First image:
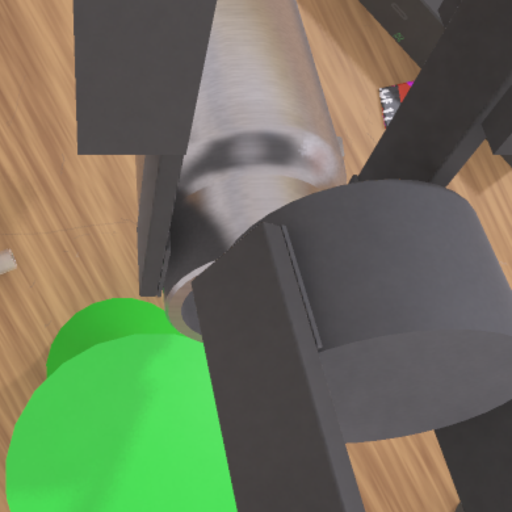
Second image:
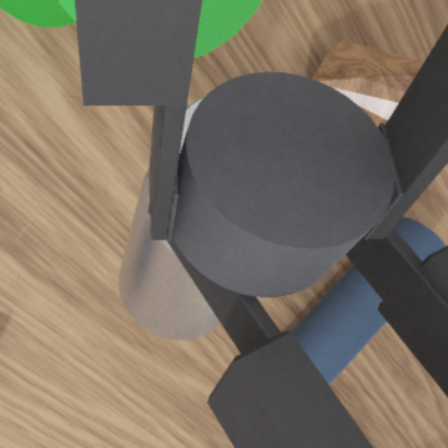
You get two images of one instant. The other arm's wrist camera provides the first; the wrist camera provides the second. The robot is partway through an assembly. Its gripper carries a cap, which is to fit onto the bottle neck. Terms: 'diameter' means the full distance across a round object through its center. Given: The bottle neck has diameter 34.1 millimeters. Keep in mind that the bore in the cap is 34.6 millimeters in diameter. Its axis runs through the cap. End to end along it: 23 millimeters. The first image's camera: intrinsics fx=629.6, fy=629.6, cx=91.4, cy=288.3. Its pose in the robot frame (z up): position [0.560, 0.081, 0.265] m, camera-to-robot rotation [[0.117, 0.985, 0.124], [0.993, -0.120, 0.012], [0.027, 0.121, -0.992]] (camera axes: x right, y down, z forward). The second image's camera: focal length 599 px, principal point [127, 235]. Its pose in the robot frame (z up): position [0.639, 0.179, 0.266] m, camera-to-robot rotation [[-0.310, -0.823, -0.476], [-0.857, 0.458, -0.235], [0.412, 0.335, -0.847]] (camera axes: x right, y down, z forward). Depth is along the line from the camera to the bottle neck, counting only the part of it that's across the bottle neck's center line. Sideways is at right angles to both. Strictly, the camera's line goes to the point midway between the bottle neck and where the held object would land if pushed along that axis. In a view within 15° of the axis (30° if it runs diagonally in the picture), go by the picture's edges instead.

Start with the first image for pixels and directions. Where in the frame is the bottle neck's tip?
[257, 306]
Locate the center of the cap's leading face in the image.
[341, 261]
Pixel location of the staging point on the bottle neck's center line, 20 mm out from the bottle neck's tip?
[274, 408]
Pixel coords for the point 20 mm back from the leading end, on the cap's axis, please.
[375, 376]
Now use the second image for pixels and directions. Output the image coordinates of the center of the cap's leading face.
[254, 214]
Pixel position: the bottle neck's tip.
[244, 146]
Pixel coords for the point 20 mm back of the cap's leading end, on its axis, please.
[285, 162]
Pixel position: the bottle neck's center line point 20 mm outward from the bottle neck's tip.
[272, 88]
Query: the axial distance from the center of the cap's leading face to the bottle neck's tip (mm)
2 mm
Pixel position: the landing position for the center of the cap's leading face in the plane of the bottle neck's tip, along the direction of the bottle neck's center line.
[251, 218]
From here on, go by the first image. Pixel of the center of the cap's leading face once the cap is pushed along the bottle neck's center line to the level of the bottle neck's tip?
[339, 250]
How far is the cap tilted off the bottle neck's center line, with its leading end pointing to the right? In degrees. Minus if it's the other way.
-1
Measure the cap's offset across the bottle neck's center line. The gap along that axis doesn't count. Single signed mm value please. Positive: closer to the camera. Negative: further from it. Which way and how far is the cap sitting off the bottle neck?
13
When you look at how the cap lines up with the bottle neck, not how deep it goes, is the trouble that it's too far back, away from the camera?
No
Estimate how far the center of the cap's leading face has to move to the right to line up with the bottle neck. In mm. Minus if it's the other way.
-15
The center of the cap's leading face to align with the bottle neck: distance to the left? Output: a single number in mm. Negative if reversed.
15
